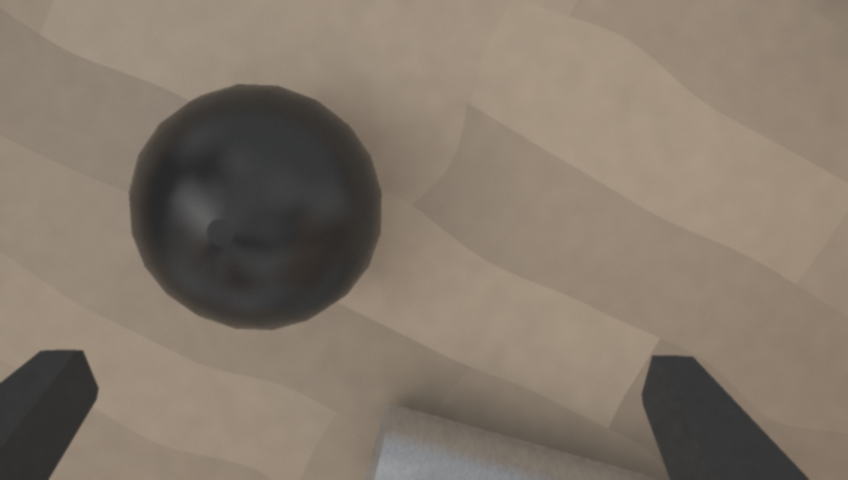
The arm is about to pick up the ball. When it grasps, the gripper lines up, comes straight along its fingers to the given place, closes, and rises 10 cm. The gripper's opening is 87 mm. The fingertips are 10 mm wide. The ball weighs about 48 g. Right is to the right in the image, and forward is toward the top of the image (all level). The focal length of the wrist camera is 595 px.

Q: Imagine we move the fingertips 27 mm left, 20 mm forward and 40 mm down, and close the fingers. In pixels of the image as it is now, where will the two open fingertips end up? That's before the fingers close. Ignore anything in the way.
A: [61, 201] and [461, 204]

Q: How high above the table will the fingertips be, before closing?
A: 30 mm

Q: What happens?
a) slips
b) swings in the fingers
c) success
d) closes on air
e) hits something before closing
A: c
